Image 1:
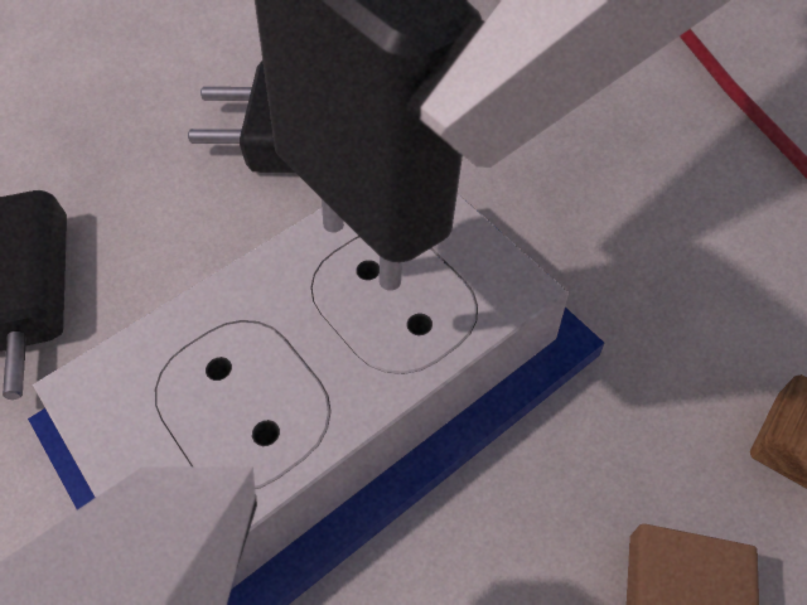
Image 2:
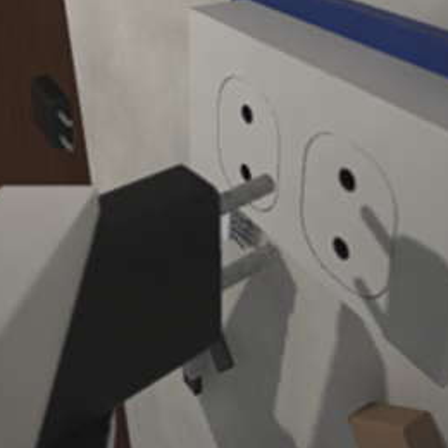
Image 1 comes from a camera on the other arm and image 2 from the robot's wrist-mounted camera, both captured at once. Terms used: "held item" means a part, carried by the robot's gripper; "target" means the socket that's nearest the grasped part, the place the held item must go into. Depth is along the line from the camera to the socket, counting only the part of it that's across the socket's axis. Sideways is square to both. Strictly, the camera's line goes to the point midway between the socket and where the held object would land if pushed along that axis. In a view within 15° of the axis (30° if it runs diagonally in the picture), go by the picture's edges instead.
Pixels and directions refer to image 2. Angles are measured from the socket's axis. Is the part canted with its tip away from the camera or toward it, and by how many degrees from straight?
Tip away from the camera, 4°
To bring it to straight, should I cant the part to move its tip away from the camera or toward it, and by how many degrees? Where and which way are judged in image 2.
Tip toward the camera, 4°
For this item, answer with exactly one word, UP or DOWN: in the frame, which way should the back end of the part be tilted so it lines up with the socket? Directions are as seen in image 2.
UP
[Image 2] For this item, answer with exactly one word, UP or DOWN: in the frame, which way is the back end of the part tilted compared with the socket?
DOWN
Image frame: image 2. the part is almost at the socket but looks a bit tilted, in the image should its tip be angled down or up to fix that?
its tip should be angled down.
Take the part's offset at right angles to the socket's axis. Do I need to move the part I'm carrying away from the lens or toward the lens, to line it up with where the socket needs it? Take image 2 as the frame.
I need to move it toward the lens.
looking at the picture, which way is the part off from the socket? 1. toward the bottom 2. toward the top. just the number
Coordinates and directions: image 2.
2
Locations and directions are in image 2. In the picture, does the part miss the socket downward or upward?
It misses upward in the picture.
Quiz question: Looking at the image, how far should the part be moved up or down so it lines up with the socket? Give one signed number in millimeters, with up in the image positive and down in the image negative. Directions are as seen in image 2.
-5.4 mm
